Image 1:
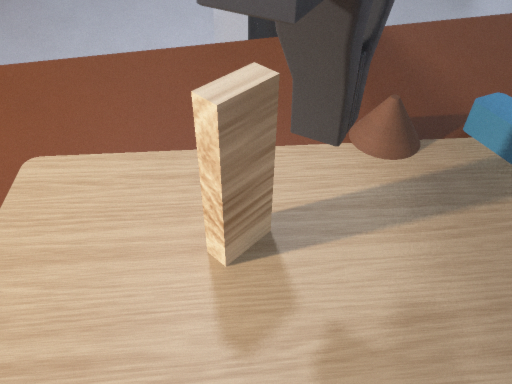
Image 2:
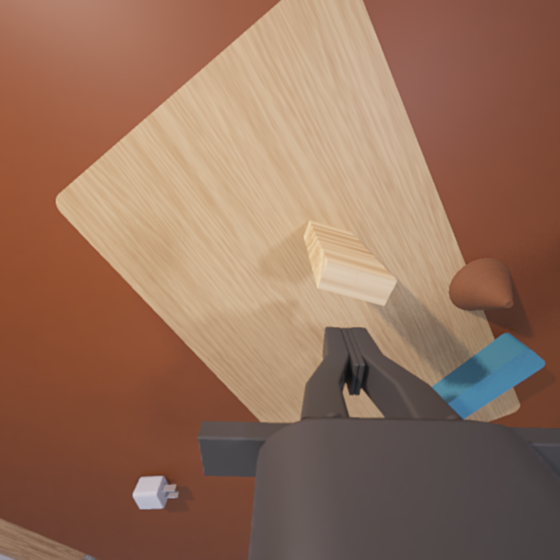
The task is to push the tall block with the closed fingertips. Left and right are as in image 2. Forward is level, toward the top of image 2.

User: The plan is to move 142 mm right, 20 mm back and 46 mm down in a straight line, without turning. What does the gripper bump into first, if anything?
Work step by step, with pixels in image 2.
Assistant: Path of the gripper's tip: (343, 341) to (532, 325)
Height above the table: 82 mm to 35 mm
Nothing is in the way.
Answer: Nothing
